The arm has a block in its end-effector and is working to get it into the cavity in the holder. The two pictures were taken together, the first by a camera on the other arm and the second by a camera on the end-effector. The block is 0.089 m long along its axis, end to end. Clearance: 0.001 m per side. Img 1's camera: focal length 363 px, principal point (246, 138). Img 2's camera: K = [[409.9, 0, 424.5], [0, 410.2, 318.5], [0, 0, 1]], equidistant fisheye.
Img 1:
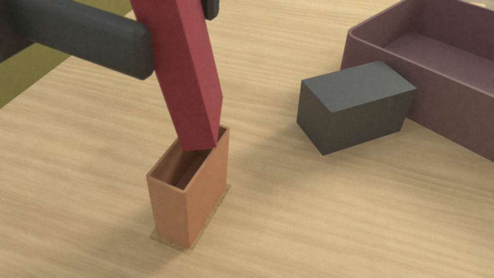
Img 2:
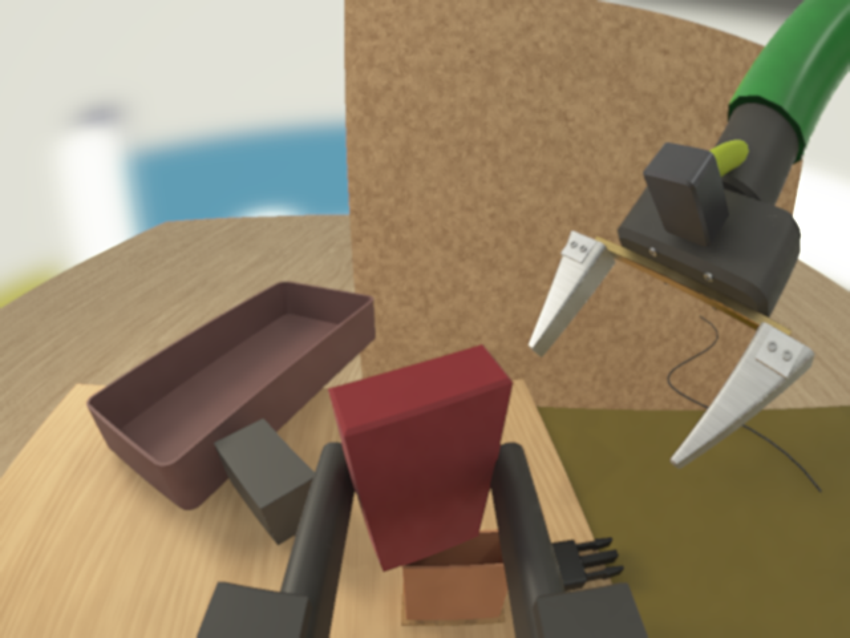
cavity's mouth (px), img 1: (190, 150)
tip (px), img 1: (205, 123)
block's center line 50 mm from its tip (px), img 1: (175, 18)
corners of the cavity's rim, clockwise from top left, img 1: (197, 117), (227, 128), (183, 190), (148, 175)
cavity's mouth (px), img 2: (458, 549)
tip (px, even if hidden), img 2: (424, 540)
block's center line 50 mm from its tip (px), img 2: (422, 476)
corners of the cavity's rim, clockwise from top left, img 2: (406, 533), (506, 531), (512, 562), (405, 565)
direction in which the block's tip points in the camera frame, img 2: [0.01, 0.80, 0.60]
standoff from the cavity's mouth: 6.1 mm
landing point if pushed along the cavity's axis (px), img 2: (424, 549)
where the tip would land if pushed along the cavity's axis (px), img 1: (205, 132)
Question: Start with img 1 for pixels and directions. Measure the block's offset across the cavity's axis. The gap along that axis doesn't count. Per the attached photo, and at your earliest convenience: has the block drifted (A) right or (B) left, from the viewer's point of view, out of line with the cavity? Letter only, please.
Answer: A
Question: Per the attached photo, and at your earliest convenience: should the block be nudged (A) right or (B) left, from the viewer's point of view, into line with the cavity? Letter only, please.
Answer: B
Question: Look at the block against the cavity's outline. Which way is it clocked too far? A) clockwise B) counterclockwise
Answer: B
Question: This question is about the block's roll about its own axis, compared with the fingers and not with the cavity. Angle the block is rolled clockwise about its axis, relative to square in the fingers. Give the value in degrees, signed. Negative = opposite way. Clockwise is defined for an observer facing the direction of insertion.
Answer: -23
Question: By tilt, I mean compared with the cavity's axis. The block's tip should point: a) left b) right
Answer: a
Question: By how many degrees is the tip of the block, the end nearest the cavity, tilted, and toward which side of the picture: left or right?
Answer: 13° to the right
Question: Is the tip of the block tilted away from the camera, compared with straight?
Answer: No
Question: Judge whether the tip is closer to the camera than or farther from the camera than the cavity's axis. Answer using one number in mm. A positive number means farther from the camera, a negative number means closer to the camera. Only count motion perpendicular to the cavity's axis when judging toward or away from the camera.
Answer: +11.4
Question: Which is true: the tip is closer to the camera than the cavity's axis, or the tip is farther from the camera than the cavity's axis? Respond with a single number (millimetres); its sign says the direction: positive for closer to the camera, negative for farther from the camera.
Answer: -11.4
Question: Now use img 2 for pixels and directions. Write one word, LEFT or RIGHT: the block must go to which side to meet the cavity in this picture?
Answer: RIGHT
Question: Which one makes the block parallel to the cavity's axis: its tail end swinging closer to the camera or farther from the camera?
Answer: farther
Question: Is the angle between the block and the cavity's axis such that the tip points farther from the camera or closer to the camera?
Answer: farther
